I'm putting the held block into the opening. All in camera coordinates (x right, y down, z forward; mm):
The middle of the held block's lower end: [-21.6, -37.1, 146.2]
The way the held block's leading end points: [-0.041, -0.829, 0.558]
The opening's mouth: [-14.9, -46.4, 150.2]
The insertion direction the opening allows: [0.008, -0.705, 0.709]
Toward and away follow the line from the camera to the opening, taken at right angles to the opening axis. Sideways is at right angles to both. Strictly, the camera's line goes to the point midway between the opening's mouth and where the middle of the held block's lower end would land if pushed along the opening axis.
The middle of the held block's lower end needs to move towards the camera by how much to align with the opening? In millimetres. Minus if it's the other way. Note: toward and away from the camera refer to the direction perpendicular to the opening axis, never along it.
5.3
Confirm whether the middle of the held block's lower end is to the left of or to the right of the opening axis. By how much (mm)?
left, 5.5 mm
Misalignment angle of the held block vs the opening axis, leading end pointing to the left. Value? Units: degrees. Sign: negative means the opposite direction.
5
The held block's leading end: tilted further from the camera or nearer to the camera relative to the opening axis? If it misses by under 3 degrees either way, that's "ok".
nearer
